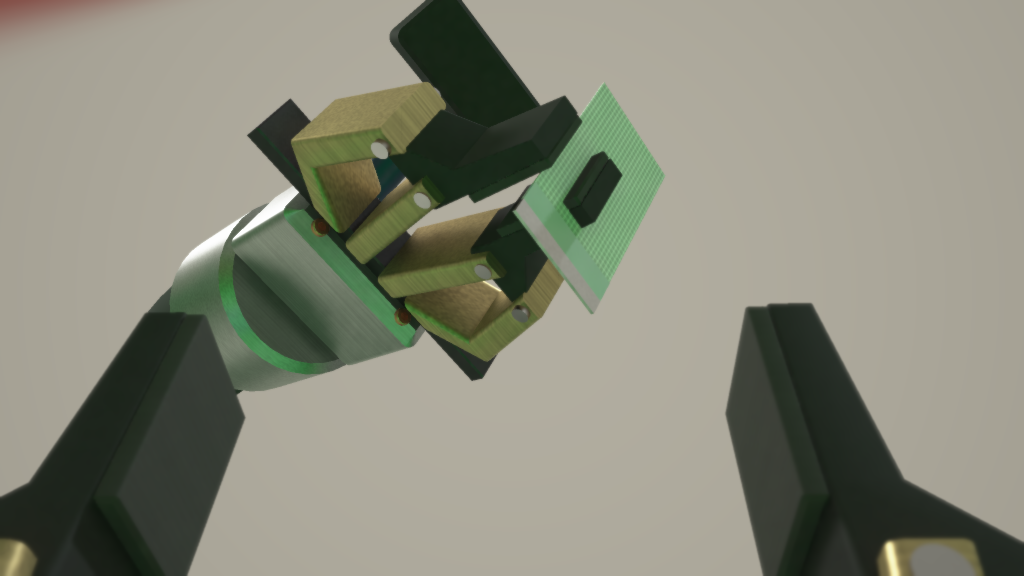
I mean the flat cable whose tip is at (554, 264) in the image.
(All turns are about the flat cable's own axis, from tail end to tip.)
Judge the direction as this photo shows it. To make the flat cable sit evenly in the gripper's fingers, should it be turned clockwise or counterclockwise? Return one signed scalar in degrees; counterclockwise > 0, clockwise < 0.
+2

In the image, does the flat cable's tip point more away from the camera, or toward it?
toward

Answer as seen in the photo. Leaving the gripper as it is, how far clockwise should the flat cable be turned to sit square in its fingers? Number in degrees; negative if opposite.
-2
